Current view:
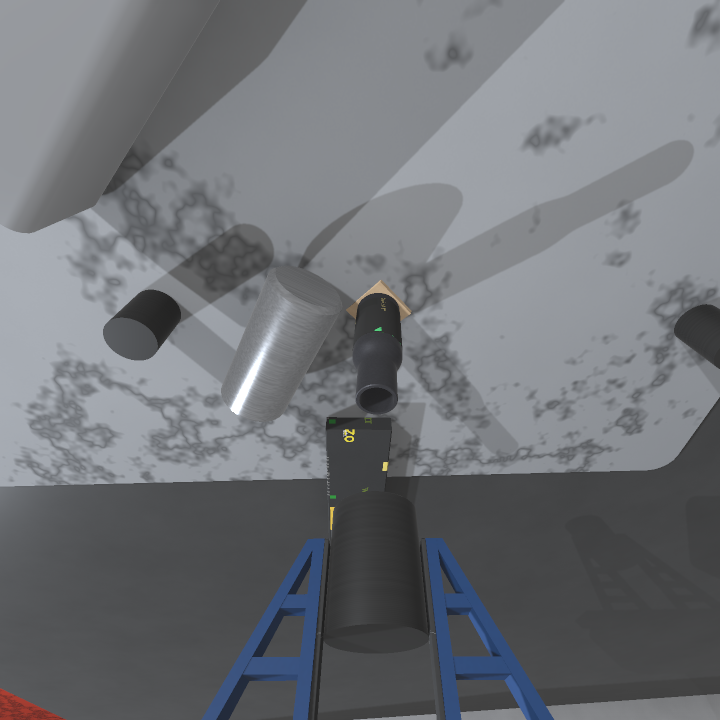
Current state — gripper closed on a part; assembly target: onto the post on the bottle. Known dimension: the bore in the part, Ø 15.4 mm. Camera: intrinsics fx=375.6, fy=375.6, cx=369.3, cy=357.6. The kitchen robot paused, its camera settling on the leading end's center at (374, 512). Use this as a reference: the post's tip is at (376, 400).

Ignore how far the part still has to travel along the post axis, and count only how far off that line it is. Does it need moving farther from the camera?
Yes.
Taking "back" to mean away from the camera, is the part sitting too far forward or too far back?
too far forward
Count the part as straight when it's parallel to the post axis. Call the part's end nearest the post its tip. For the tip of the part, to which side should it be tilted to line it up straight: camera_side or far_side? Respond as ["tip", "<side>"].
["tip", "far_side"]
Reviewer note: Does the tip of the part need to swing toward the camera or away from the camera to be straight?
The tip needs to swing 2° away from the camera.
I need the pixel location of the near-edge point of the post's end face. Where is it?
(376, 384)
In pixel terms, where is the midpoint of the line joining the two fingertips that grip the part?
(375, 542)
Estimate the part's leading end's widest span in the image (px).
83 px
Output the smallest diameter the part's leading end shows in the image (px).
41 px
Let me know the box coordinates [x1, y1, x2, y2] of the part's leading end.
[333, 490, 416, 531]
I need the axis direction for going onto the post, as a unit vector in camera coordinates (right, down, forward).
[0.03, -0.62, 0.78]
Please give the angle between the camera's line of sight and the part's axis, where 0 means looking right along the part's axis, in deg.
63°
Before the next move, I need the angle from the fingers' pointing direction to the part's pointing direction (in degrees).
0°
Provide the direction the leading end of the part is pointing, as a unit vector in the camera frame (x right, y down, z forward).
[0.00, -0.64, 0.76]
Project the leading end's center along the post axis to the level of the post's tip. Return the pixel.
(377, 389)
